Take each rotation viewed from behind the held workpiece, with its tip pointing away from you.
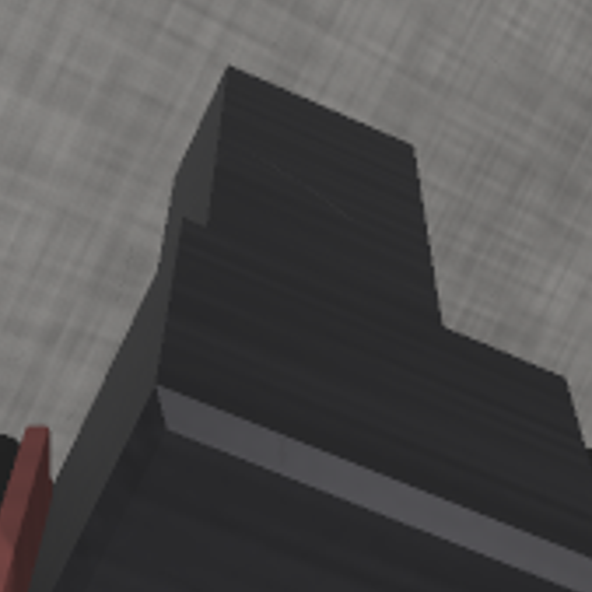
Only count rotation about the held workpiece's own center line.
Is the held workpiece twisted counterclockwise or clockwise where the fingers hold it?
Clockwise

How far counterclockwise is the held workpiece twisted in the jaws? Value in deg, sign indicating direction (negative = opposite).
-24
